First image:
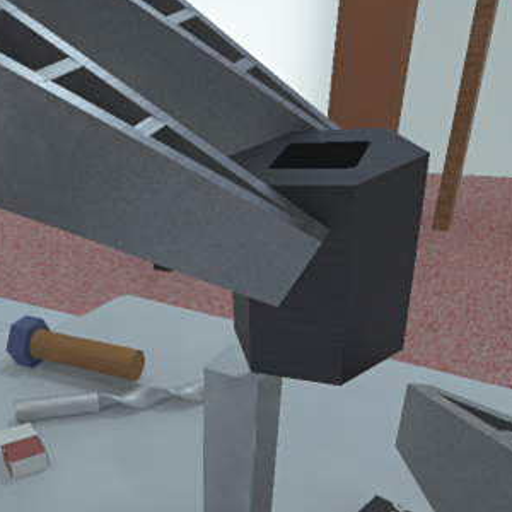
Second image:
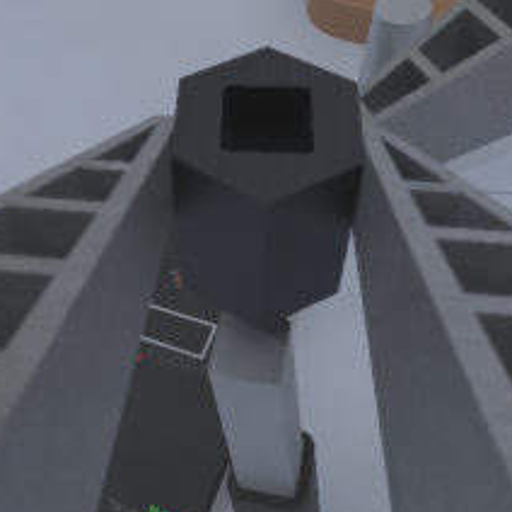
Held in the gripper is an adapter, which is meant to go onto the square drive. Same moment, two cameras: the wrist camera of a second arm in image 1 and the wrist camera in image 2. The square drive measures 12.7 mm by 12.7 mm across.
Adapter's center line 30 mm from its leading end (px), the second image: (265, 140)
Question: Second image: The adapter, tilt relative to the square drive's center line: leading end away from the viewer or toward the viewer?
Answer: Away
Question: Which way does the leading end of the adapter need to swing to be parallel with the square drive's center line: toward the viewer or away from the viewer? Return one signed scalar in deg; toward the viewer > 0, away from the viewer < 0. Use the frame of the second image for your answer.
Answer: 3
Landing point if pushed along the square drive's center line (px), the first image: (308, 379)
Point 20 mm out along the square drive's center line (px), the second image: (238, 282)
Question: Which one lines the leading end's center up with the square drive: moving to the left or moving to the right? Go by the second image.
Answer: Left
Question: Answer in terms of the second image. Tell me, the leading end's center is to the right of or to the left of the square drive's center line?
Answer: Right
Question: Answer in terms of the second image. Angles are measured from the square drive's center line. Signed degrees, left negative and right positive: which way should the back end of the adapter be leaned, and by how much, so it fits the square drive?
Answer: -6°
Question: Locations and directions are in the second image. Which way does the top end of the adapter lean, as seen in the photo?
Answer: Right
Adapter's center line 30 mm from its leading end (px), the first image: (318, 185)
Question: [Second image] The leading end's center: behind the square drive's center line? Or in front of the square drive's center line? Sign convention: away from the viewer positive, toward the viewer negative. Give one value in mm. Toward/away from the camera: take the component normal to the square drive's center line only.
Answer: 13.3
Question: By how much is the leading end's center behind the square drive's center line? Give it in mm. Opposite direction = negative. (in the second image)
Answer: 13.3
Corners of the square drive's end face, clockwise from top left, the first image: (202, 367), (231, 343), (285, 357), (258, 383)
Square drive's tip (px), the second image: (249, 346)
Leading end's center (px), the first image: (313, 340)
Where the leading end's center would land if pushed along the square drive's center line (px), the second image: (262, 279)
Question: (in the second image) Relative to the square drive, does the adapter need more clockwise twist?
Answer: Yes.
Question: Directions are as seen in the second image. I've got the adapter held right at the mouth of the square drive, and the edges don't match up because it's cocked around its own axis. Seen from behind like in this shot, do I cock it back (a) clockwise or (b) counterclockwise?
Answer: a
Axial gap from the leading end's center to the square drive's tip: 8.7 mm
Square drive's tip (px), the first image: (244, 362)
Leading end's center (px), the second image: (259, 251)
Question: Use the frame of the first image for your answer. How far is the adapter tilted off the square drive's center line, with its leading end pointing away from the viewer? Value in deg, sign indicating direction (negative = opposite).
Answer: 6
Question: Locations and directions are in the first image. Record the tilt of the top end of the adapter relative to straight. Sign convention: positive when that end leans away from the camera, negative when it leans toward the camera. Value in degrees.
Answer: -6°
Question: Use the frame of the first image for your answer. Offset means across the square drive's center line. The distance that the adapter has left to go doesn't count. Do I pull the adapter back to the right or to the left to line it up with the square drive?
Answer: left
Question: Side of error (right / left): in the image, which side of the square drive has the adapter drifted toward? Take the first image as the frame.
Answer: Right
